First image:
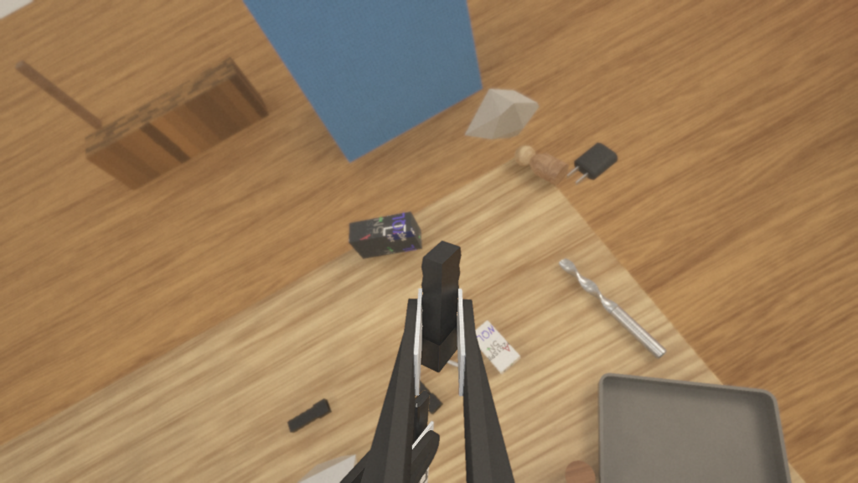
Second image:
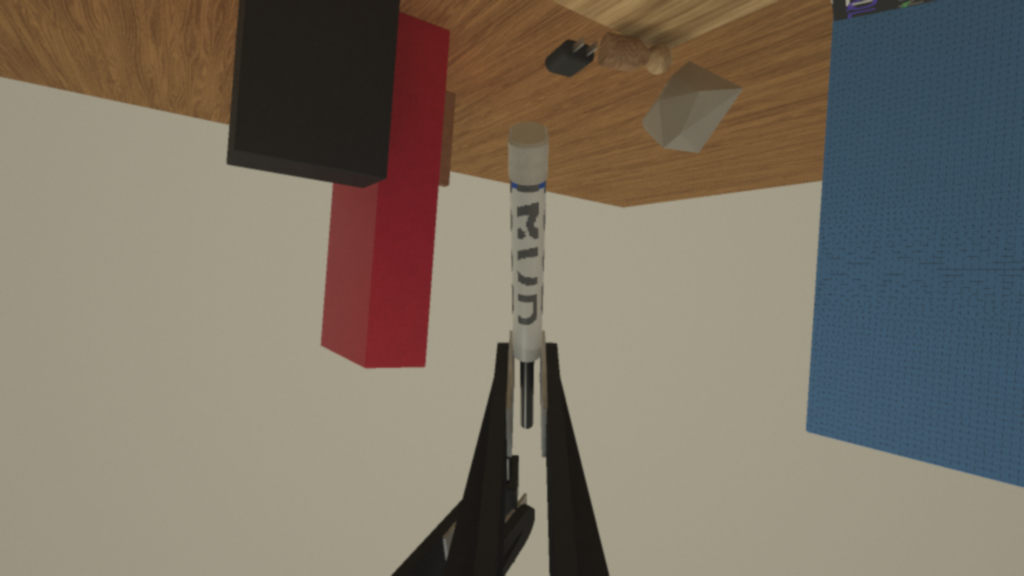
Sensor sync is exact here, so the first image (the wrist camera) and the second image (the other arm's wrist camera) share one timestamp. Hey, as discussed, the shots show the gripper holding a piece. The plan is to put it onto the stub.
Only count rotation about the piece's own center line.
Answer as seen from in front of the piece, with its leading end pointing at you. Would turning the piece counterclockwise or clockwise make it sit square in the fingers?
clockwise

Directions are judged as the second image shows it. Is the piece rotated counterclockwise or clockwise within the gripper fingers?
counterclockwise

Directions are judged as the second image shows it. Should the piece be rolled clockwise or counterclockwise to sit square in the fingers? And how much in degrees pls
30.3 degrees clockwise

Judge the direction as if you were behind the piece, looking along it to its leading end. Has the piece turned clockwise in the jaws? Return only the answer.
yes

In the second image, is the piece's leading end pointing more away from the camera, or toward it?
toward
